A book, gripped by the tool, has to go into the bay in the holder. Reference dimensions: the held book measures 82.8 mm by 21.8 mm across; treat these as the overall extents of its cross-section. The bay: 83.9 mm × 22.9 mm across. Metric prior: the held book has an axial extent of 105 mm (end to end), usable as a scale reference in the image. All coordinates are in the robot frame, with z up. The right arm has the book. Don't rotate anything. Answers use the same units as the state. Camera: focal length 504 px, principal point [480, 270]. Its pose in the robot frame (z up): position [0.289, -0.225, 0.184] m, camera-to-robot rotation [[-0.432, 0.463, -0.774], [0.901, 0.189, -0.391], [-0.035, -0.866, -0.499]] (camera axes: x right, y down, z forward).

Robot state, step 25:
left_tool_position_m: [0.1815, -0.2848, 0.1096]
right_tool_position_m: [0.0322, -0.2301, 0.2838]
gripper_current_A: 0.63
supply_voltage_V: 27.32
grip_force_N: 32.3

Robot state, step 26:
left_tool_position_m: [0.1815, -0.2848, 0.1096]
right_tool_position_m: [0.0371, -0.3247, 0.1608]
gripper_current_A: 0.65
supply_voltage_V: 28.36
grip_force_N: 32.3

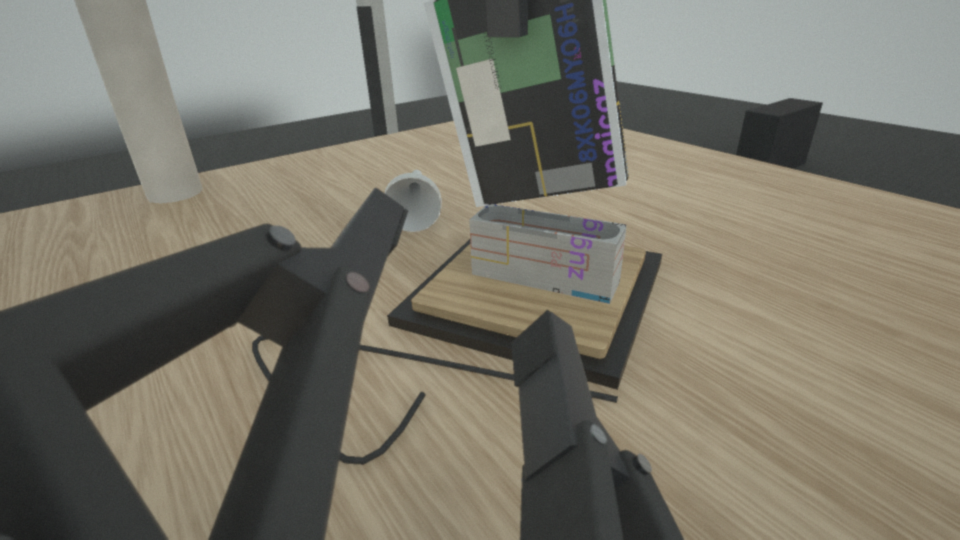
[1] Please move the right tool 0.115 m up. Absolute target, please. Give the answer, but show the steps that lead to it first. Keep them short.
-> Now at [0.0371, -0.3247, 0.1608]
Move by [0.0000, 0.0000, 0.1150]
x: 0.0371 + 0.0000 = 0.0371
y: -0.3247 + 0.0000 = -0.3247
z: 0.1608 + 0.1150 = 0.2758
=> [0.0371, -0.3247, 0.2758]
